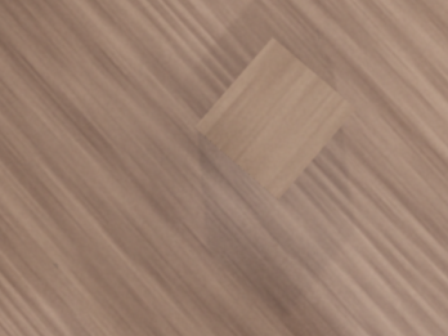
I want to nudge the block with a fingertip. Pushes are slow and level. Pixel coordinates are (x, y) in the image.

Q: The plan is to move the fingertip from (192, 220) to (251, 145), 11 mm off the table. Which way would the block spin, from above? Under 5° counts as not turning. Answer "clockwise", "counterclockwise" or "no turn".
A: no turn
